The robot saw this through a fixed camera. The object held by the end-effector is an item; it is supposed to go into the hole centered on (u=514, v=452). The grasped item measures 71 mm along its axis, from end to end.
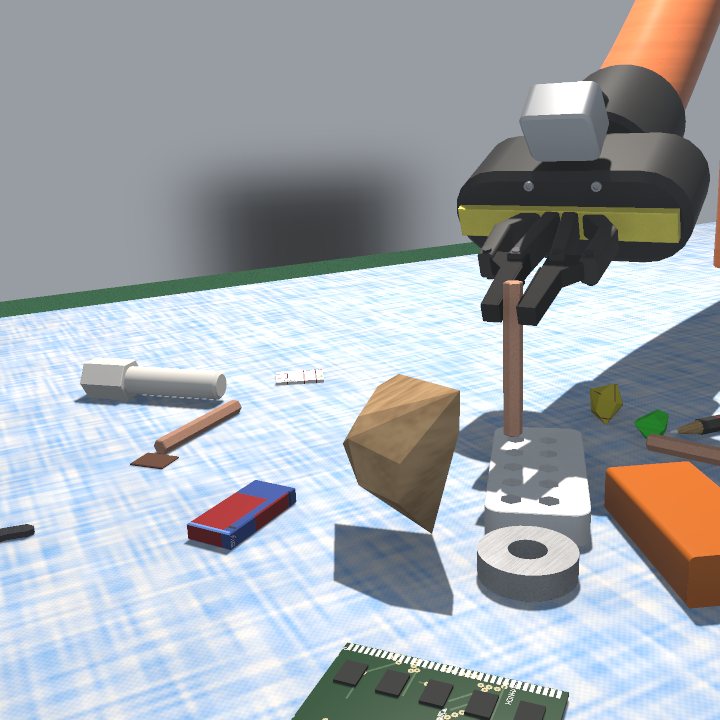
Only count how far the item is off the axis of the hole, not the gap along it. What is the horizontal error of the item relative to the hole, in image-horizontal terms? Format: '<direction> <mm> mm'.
left 1 mm

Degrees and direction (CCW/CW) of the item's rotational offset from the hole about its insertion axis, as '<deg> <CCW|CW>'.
18 CW

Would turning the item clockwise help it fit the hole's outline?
No.

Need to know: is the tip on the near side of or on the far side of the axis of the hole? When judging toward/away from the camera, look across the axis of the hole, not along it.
near side
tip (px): [512, 434]
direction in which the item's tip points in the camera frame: [0.04, 0.97, 0.23]
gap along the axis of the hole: 12 mm
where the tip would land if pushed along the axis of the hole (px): [512, 459]
